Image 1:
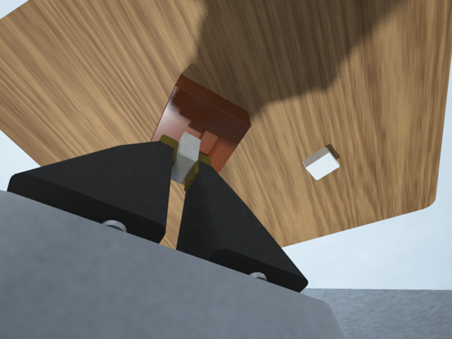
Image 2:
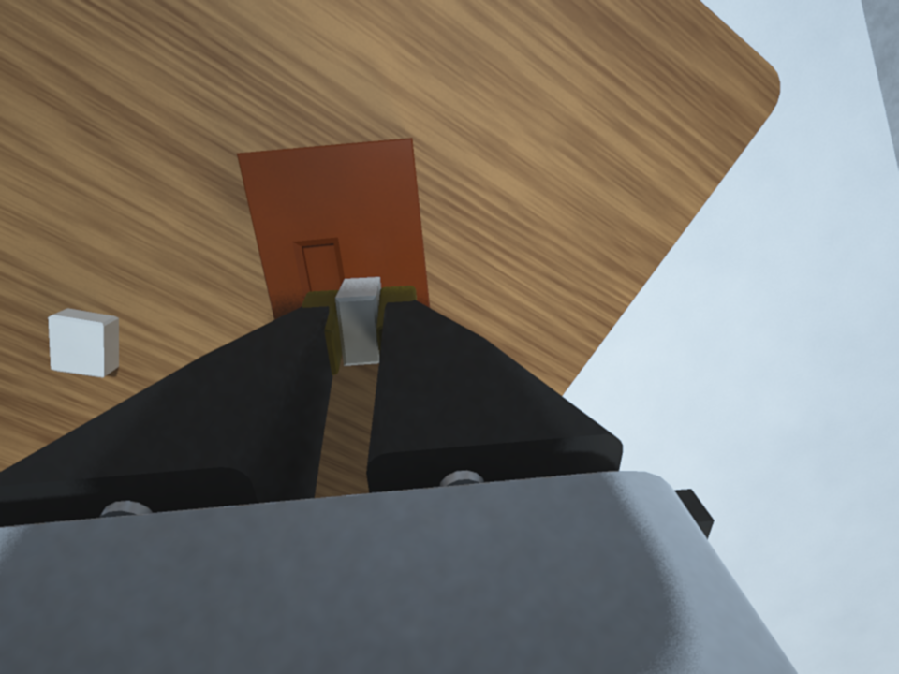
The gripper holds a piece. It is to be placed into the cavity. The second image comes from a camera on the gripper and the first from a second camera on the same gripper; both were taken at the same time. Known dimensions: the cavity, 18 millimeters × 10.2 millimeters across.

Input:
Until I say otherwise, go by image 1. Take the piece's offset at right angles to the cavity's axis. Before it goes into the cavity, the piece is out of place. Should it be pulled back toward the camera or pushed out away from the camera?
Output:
Pushed out

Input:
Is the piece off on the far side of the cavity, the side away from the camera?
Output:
No

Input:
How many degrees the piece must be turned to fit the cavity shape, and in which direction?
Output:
3° counterclockwise

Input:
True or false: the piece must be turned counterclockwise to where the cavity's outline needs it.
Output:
True

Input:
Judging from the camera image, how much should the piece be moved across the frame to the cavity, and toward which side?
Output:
12.2 mm toward the right

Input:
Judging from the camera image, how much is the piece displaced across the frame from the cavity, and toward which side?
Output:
12.2 mm toward the left
